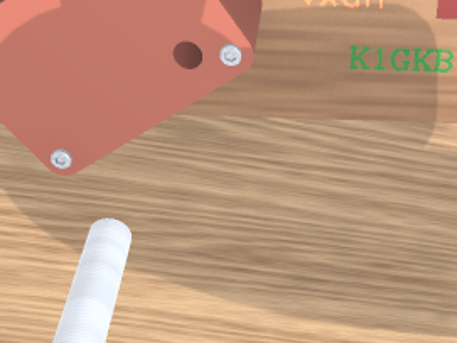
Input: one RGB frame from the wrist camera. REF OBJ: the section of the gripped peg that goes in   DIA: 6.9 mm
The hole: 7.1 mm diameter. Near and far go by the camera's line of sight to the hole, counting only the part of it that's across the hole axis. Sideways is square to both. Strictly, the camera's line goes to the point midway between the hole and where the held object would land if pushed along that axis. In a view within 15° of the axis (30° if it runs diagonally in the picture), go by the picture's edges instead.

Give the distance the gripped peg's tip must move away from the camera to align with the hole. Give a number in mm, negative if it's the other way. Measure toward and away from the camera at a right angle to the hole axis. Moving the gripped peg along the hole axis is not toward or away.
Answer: 0.8

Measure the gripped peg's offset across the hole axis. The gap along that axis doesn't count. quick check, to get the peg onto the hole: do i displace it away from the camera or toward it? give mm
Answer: away from the camera, 0.8 mm

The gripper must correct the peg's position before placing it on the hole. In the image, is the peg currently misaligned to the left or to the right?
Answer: To the left

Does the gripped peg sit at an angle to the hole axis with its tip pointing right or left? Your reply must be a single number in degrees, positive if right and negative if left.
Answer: -1.6
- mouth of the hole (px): [187, 55]
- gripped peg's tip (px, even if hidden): [111, 232]
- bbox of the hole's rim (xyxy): [173, 41, 202, 69]
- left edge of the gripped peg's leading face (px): [95, 227]
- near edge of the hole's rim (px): [192, 42]
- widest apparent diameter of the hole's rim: 31 px
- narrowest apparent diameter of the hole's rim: 26 px
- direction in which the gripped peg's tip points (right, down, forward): [-0.09, -0.65, 0.76]
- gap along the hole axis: 76.6 mm
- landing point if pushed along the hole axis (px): [175, 47]
